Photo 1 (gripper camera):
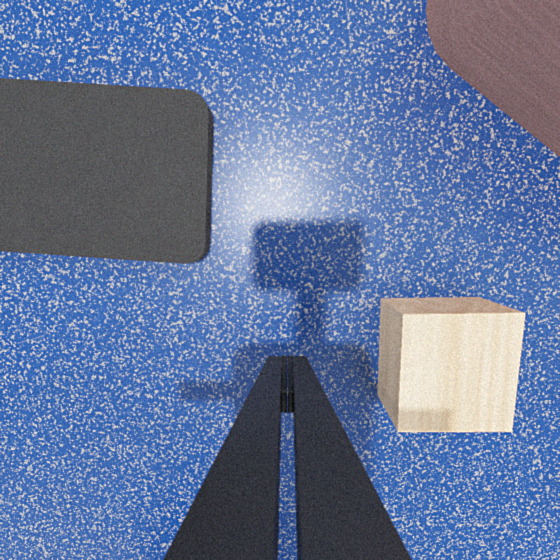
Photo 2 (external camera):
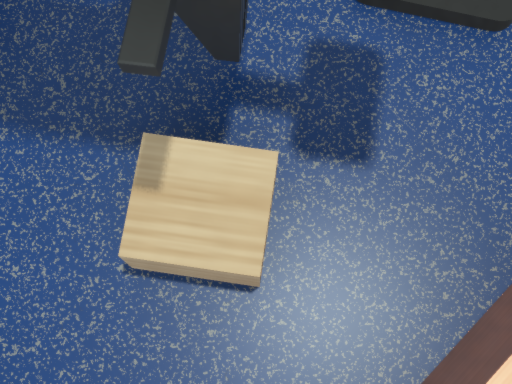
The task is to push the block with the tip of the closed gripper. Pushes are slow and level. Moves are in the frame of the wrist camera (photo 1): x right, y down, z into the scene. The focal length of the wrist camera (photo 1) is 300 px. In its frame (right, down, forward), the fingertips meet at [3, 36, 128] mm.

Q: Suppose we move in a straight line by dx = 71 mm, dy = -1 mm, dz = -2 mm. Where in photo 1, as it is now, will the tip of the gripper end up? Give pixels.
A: [455, 362]

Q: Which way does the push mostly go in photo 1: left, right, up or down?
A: right

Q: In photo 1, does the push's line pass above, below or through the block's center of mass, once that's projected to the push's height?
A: Through it

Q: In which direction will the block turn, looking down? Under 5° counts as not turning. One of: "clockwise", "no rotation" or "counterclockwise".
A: no rotation

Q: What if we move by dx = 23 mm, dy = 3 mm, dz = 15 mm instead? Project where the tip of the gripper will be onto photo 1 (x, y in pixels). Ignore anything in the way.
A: [334, 362]

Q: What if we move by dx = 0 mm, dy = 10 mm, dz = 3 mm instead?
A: [287, 385]

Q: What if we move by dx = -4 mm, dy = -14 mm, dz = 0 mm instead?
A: [277, 330]
